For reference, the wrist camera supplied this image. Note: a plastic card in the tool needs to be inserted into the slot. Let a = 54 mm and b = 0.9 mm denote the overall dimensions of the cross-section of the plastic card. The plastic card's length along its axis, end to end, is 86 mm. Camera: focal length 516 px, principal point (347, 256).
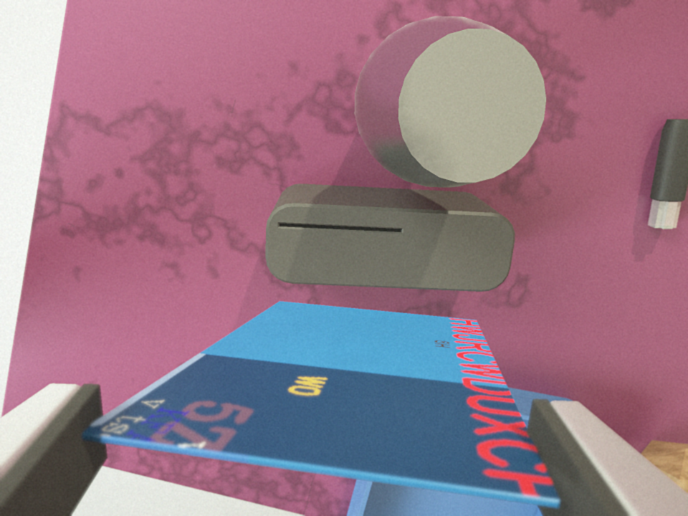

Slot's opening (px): (340, 228)
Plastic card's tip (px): (375, 311)
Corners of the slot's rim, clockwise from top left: (280, 223), (400, 229), (400, 232), (280, 227)
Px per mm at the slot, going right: 2.2
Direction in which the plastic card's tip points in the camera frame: [0.15, -0.09, 0.98]

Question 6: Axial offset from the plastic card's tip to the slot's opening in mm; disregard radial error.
Can't tell exactly from nearly end-on: roughly 78 to 102 mm. A look from the side would settle it.
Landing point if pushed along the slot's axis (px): (359, 227)
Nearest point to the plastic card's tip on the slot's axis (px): (345, 312)

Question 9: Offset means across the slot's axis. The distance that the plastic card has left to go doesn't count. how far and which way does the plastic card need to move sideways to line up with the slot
8.2 mm left

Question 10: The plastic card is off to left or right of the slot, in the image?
Right

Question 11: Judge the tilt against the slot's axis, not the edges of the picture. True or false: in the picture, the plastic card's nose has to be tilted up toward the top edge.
True

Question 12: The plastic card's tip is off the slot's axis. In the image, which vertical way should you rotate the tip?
Up

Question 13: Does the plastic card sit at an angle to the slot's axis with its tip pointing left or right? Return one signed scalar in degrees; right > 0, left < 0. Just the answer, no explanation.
10
